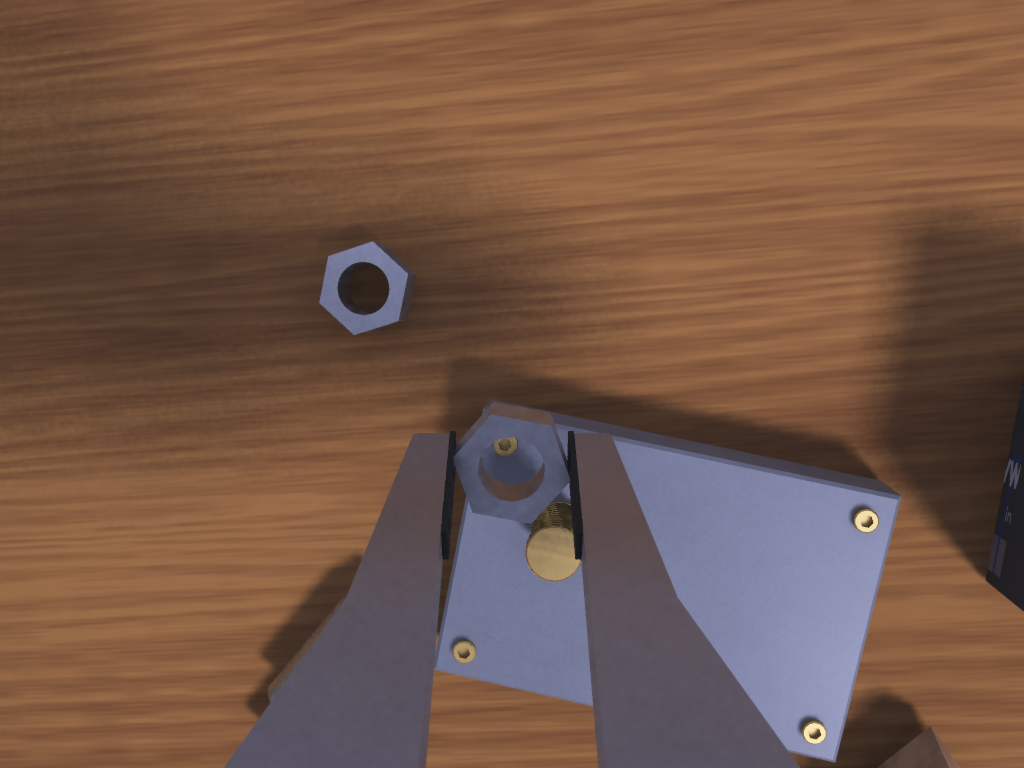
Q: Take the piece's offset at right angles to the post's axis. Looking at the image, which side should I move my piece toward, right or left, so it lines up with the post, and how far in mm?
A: Right, 6.4 mm
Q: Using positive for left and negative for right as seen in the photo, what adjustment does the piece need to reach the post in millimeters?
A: -6.4 mm
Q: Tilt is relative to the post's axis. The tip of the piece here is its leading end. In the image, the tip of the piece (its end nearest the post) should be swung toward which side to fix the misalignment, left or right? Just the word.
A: right
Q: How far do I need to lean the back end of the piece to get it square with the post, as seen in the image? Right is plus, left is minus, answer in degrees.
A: -4°
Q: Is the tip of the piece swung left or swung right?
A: It's swung left.
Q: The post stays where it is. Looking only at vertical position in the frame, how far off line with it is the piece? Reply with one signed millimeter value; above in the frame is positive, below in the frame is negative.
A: +17.9 mm
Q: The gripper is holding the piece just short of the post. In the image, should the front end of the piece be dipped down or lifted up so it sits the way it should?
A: down
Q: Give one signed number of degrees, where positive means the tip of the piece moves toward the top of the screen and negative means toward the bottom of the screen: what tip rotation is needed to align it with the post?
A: -6
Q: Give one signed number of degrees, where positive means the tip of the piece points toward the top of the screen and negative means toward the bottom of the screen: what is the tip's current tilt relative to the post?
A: 6
